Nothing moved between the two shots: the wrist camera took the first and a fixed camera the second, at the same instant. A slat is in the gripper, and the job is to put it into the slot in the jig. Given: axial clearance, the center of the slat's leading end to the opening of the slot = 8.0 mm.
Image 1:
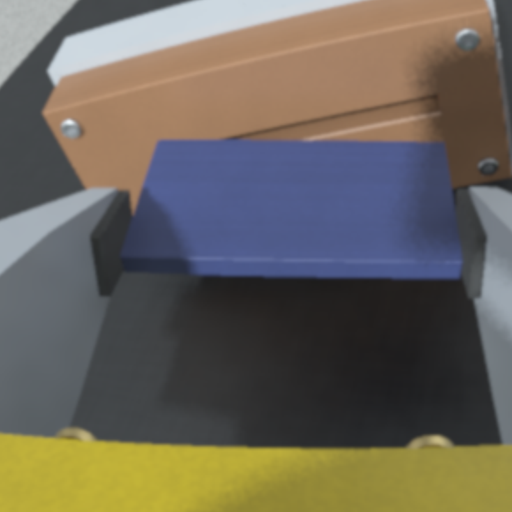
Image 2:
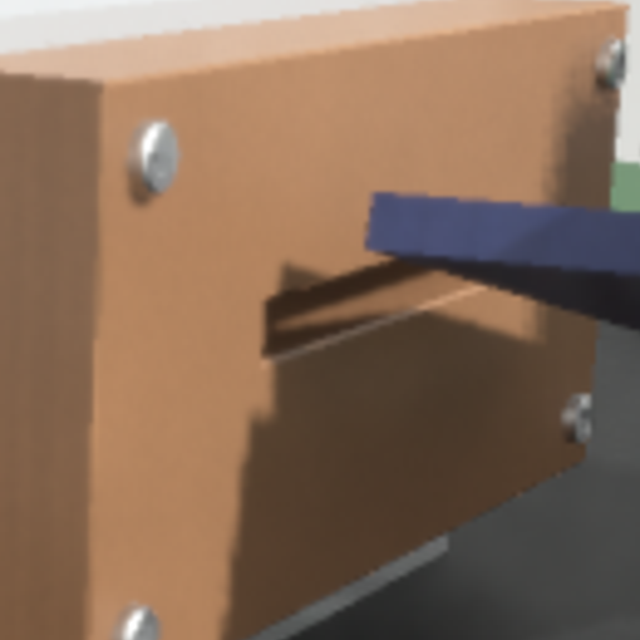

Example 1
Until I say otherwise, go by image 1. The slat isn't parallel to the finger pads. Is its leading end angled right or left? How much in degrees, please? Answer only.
1 degree right

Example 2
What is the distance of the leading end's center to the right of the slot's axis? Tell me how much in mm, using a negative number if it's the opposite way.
-0.4

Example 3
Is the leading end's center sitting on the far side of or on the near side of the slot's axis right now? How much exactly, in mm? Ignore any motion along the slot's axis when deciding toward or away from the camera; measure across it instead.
1.6 mm to the near side

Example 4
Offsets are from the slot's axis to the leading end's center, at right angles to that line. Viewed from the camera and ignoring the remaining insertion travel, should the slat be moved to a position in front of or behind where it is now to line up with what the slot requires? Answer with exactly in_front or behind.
behind

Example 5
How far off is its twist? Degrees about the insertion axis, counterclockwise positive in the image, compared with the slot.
-14

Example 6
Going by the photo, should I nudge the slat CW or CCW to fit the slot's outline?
Nudge it 14° CCW.

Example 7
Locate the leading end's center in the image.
[299, 147]

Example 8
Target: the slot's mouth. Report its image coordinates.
[302, 131]

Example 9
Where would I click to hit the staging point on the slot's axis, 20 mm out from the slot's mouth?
[299, 190]

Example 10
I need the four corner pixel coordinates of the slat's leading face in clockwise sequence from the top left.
[157, 139], [444, 141], [442, 157], [160, 155]

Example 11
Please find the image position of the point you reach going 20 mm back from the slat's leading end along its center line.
[294, 209]

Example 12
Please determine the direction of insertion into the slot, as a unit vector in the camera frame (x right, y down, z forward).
[0.00, -0.68, 0.74]

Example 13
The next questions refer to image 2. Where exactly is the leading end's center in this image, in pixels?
[516, 268]

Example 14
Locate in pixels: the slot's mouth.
[427, 278]

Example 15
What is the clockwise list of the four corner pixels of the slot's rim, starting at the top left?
[266, 302], [561, 209], [556, 259], [263, 362]

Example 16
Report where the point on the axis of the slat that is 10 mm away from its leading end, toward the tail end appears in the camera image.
[628, 279]

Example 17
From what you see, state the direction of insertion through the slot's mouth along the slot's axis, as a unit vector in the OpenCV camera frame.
[-0.85, -0.20, 0.48]

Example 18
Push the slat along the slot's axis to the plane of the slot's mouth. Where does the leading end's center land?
[429, 259]

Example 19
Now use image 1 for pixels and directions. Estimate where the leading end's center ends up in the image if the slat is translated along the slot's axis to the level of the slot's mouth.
[301, 125]

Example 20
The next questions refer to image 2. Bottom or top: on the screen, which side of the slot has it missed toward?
top

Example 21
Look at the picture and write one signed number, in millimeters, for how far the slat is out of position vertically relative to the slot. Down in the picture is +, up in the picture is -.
-1.6 mm

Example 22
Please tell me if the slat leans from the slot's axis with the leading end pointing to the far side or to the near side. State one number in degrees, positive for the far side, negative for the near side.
1
